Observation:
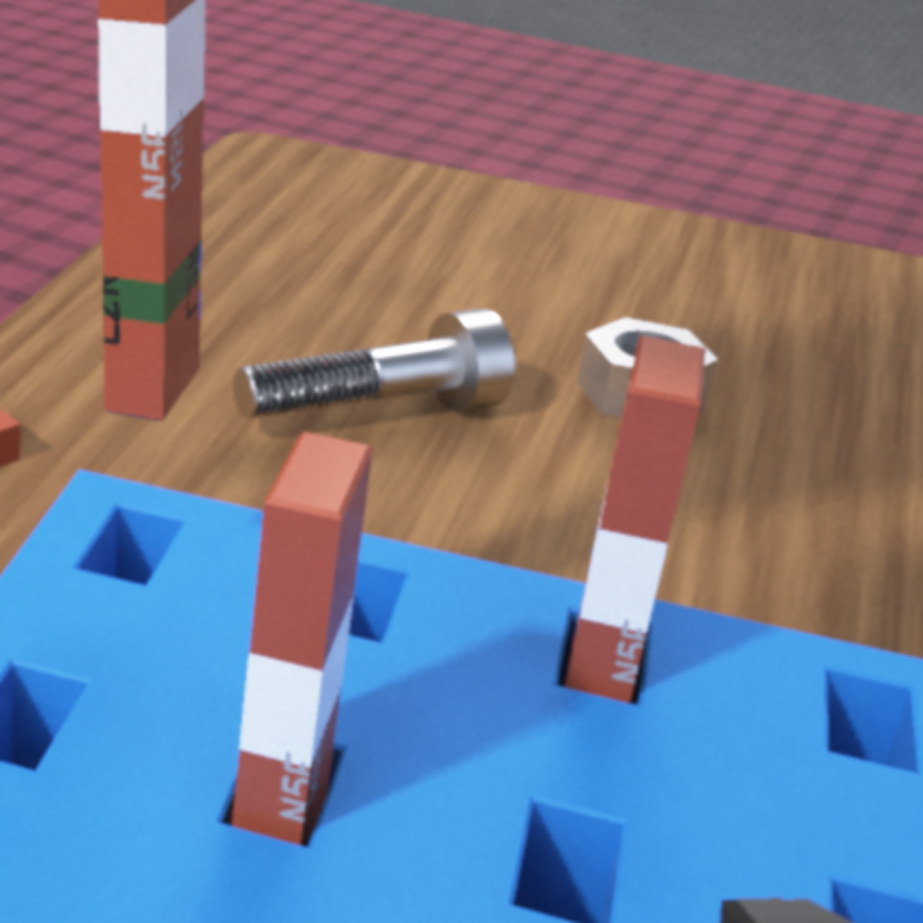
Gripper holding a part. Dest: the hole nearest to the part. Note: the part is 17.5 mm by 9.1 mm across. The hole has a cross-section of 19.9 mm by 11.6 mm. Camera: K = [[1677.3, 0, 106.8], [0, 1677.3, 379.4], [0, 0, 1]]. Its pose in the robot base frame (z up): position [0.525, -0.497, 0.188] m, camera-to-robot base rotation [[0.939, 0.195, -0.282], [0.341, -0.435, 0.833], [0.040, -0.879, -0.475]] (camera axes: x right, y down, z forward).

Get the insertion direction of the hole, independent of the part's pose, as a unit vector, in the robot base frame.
[0.00, 0.00, -1.00]
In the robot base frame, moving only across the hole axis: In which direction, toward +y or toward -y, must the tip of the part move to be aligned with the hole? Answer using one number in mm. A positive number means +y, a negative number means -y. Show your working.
Move to the right ≈ -2.0 mm, along [0.96, 0.29, 0.00]
Move further from the camera ≈ 4.5 mm, along [-0.29, 0.96, 0.00]
y: -2.0 × 0.29 + 4.5 × 0.96 = 3.7 mm
So: +3.7
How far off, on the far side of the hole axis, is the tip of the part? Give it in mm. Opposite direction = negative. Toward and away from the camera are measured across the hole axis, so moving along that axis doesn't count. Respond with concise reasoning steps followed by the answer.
Bottom at (153, 392), hole at (131, 542)
Gap along the axis ≈ 30.3 mm
Pushed straight in, it lands at (143, 559)
Its miss has a component of 15.8 px nearer to the camera
Scale that way ≈ 3.51 px/mm
Offset = 15.8 / 3.51 = 4.5 mm
So: -4.5
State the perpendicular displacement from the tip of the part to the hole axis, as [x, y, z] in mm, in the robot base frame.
[-3.2, 3.7, 0.0]
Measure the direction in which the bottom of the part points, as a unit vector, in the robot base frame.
[0.05, 0.00, -1.00]
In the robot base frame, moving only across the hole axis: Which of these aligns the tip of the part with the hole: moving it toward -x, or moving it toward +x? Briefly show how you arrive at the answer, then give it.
Move to the right ≈ -2.0 mm, along [0.96, 0.29, 0.00]
Move further from the camera ≈ 4.5 mm, along [-0.29, 0.96, 0.00]
x: -2.0 × 0.96 + 4.5 × -0.29 = -3.2 mm
So: -x
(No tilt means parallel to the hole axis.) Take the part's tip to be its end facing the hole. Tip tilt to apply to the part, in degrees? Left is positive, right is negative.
+3°
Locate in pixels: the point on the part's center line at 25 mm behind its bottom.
(153, 238)
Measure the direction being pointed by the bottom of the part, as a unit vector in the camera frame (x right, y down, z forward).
[0.01, 0.89, 0.46]
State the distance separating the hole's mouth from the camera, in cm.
27.2 cm
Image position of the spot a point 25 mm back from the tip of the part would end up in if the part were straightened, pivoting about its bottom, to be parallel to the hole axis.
(162, 240)
